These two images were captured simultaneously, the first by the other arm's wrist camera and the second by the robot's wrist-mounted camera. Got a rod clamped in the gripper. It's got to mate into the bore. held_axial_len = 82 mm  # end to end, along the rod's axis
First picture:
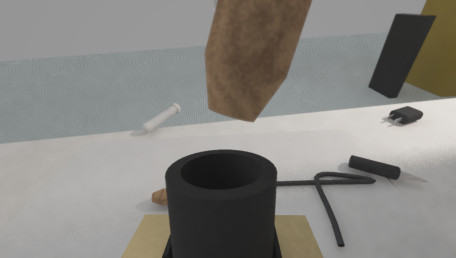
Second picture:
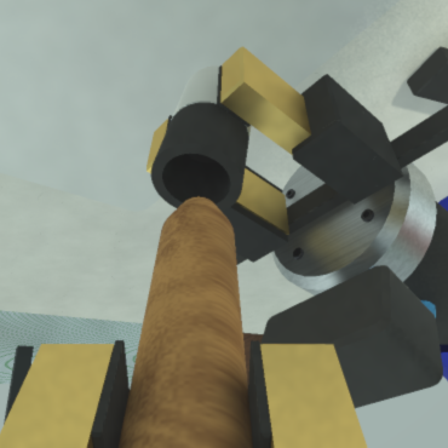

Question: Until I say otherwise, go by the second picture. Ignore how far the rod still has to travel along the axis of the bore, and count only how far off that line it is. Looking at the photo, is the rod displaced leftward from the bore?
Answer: No
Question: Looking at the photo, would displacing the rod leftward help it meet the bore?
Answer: Yes
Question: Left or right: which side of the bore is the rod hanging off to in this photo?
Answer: right
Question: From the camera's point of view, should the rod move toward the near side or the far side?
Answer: Toward the far side.
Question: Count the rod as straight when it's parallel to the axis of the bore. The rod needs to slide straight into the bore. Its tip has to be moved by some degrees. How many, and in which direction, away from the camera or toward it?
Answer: 16 degrees, toward the camera.
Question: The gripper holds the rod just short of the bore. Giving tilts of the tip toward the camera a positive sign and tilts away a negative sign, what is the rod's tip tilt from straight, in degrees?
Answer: -16°
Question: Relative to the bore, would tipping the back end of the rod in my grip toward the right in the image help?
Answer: No
